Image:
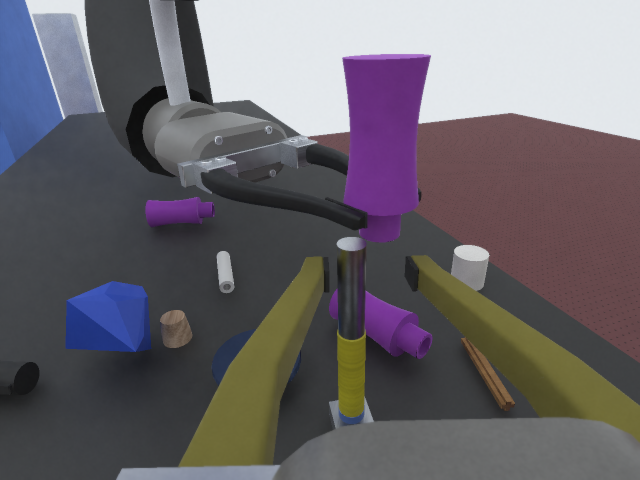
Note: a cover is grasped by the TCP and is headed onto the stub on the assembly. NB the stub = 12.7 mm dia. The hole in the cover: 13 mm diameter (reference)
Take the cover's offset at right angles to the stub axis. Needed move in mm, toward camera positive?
9.9 mm
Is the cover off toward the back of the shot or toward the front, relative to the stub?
Toward the back
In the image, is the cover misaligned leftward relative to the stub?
No
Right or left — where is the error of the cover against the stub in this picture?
Right
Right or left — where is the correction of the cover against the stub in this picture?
Left
